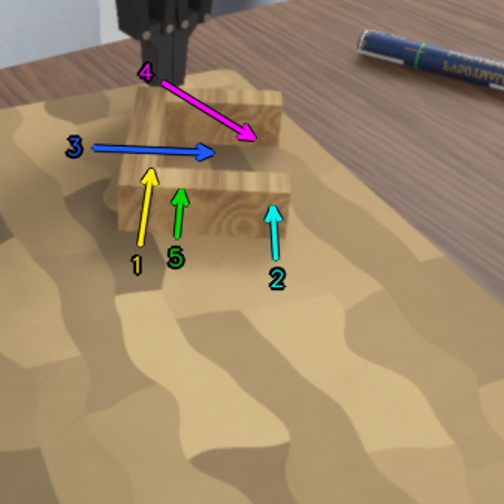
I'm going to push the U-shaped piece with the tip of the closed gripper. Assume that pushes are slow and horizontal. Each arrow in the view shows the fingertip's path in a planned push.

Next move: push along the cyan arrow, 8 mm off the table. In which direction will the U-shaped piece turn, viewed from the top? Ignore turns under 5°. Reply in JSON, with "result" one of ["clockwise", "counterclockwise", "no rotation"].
{"result": "counterclockwise"}
